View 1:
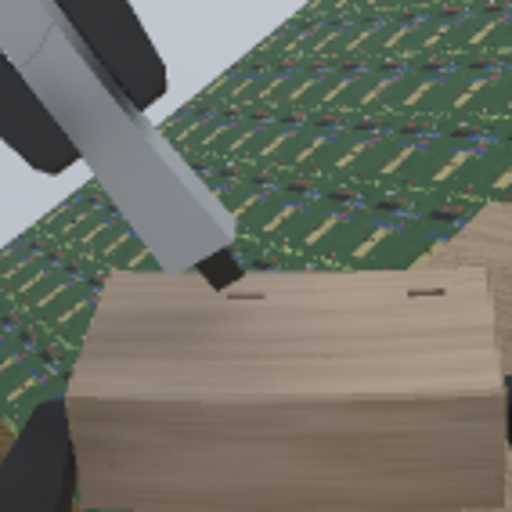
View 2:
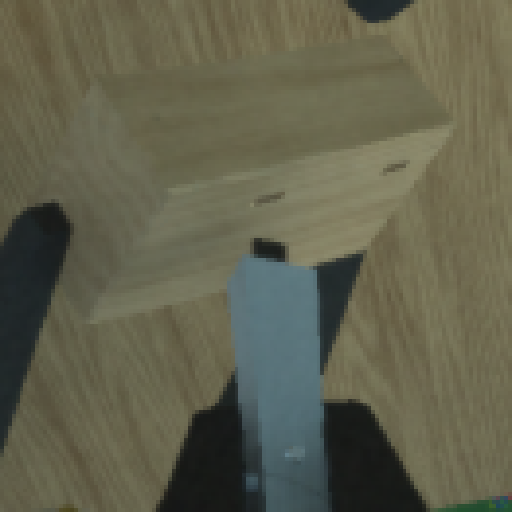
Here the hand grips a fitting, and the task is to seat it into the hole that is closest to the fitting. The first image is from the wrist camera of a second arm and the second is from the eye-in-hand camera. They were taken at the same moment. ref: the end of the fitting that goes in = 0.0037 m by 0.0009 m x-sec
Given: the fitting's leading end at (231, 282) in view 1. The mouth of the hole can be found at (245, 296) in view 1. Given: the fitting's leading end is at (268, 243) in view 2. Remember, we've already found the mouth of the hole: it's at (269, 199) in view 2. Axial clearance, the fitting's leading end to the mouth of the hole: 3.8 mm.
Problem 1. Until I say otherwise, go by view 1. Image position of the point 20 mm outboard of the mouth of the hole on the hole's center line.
(233, 138)

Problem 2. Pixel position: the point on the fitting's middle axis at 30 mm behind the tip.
(61, 68)

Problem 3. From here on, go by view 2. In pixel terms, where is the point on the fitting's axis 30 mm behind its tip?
(286, 467)

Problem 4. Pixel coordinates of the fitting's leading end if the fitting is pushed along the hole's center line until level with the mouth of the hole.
(250, 217)

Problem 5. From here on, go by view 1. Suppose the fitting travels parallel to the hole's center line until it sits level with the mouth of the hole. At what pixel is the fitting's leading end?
(233, 311)

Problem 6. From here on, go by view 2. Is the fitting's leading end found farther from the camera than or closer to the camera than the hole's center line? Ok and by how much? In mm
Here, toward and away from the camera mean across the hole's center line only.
Farther, 1.5 mm

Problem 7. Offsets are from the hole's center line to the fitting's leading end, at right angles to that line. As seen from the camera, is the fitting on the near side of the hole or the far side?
far

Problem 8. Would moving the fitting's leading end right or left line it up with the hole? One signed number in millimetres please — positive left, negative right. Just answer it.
-2.9

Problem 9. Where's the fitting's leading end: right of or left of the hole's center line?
Left

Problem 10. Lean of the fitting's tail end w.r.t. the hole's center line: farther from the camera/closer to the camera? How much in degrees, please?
Closer, 25 deg

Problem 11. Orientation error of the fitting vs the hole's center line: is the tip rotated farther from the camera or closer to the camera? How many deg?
Farther, 25 deg

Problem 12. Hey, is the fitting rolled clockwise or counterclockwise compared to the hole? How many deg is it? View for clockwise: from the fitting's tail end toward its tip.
Unclear from this view: probably between 28 deg clockwise and 7 deg counterclockwise. A closer look or another angle would help.

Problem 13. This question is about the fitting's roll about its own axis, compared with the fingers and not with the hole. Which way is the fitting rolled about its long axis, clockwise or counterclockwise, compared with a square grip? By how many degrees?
Hard to tell from this view: probably between 36 deg clockwise and 1 deg clockwise. I'd look again from closer, or from another side.

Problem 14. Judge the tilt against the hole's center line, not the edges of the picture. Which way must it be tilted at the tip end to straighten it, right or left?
left

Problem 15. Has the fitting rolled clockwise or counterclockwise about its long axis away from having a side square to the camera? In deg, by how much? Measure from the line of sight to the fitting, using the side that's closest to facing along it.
Unclear from this view: probably between 50 deg clockwise and 4 deg counterclockwise. A closer look or another angle would help.

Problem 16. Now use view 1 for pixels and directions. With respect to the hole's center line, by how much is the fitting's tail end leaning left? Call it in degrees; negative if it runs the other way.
32

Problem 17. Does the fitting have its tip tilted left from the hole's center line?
No

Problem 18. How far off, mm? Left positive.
1.5 mm

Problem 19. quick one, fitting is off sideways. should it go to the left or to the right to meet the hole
to the right
